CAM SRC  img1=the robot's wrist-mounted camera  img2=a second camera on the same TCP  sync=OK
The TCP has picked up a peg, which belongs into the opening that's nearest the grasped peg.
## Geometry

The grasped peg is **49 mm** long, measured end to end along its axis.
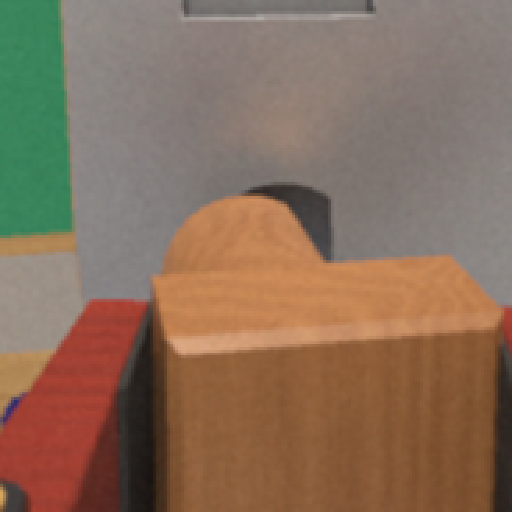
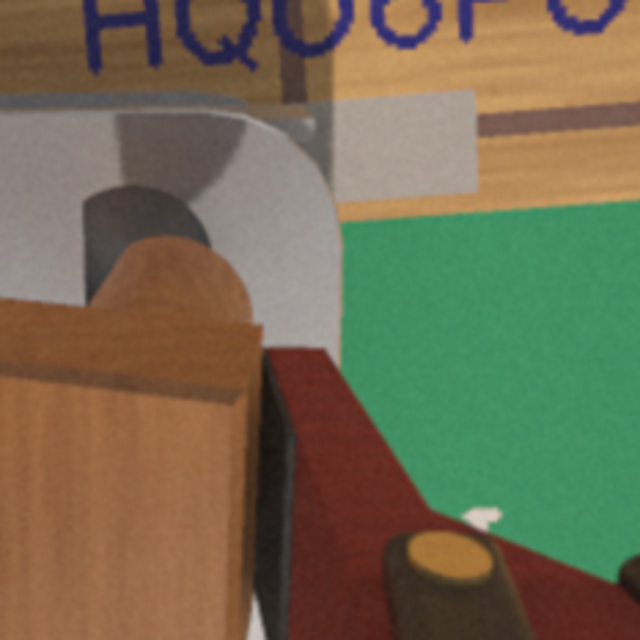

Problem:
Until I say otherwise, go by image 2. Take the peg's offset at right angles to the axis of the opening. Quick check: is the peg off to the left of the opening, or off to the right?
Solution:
It's off to the right.
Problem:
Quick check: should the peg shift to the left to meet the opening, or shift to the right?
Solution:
It should shift to the left.
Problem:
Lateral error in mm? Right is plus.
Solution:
4.2 mm
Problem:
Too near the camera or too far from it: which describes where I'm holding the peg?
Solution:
Too far from it.
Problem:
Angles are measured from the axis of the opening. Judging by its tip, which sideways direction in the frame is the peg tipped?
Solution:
Right
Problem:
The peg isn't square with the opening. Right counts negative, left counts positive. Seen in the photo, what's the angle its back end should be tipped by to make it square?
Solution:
-13°
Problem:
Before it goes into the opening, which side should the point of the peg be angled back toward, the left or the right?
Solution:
It should be angled back toward the left.
